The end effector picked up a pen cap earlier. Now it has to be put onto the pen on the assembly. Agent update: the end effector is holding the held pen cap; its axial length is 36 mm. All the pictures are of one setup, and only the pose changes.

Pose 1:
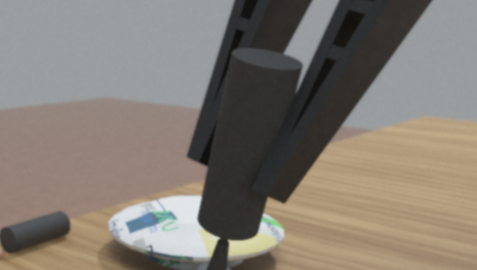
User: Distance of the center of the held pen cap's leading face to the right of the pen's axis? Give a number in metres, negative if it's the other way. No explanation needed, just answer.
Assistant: 0.0000
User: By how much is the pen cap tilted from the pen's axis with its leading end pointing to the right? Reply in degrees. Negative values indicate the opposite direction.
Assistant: 0
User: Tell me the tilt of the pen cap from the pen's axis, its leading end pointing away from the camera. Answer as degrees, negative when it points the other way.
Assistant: 0
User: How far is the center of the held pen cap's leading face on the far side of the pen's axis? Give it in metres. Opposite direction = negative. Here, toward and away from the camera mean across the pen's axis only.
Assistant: 0.0000

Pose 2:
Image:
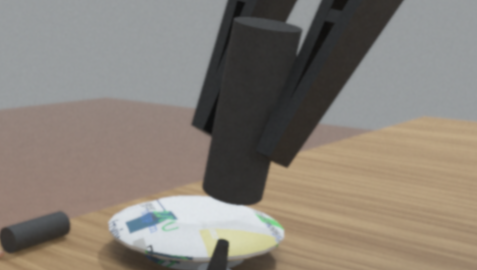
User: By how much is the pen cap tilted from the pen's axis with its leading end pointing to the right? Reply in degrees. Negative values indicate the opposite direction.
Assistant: 1
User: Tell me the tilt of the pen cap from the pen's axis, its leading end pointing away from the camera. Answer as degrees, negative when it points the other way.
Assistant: -3
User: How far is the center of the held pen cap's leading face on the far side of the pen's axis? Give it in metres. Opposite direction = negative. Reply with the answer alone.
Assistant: 0.0058

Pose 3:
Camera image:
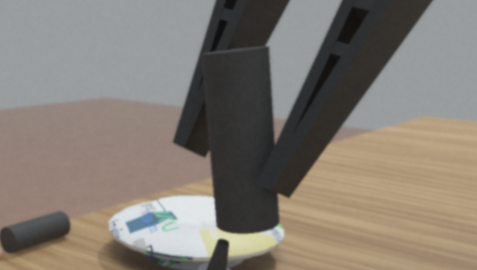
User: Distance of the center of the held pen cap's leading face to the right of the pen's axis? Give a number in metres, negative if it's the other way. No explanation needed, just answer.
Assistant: 0.0040
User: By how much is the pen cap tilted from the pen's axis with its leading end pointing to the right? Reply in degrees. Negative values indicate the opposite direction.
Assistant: 17
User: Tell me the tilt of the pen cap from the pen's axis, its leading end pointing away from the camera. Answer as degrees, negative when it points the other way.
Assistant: -10

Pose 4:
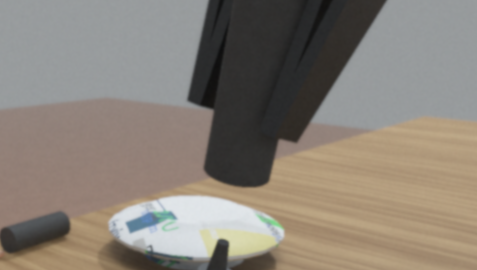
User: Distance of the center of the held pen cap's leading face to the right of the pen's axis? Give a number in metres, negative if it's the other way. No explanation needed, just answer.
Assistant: -0.0007
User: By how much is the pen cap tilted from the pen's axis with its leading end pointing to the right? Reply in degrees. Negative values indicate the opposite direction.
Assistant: 2
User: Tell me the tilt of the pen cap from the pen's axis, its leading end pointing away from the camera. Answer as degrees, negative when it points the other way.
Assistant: -3
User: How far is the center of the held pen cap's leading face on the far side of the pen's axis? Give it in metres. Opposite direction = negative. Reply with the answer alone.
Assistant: -0.0027

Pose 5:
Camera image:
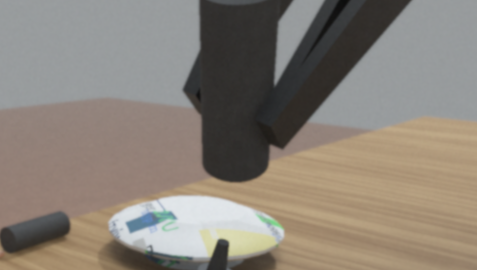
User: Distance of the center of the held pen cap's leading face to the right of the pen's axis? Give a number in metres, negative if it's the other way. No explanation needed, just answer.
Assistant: -0.0014
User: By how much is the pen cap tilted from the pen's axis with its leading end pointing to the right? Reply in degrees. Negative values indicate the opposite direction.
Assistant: 9
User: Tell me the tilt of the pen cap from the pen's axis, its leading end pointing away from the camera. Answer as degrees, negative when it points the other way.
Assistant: 15
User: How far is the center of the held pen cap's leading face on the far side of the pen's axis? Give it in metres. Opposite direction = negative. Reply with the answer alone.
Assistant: -0.0009

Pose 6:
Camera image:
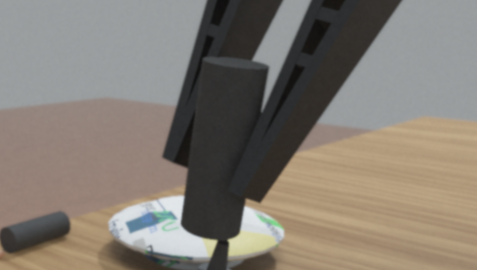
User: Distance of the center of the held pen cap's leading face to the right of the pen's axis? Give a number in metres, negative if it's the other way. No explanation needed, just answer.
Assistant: -0.0034
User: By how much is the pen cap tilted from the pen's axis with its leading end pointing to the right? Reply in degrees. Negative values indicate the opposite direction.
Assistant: 4
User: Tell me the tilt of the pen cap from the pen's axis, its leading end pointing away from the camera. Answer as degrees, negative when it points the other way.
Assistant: -6
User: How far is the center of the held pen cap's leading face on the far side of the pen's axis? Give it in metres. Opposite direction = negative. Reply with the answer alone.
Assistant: 0.0028
